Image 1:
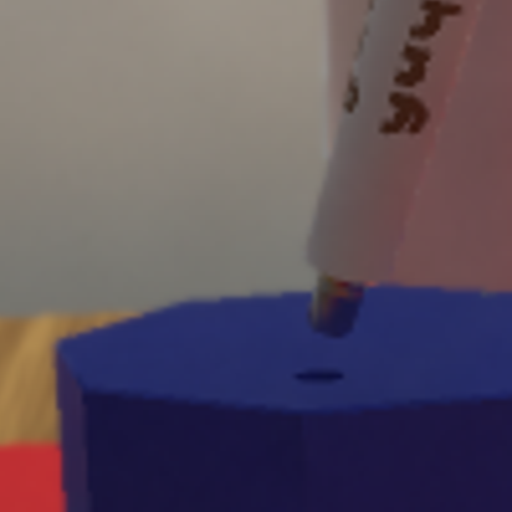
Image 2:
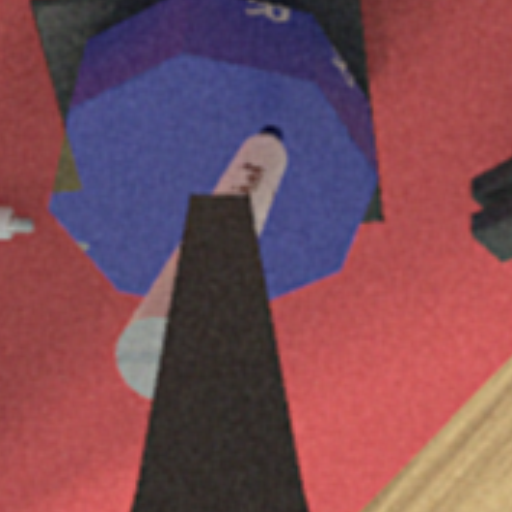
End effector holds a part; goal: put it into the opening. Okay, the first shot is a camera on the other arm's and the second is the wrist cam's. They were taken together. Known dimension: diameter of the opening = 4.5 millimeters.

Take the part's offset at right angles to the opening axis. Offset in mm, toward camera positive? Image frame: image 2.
1 mm

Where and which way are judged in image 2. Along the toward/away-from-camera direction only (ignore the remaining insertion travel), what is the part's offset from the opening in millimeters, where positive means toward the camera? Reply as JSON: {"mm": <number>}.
{"mm": 1}

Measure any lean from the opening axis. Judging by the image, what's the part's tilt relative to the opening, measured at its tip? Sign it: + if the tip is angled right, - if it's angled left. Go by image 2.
10°

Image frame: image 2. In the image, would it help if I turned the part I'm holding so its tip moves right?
No

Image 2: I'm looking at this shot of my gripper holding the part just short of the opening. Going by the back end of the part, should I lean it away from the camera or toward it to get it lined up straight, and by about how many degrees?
Away from the camera, 17°

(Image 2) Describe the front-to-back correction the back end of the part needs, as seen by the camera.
Leaning away from the camera
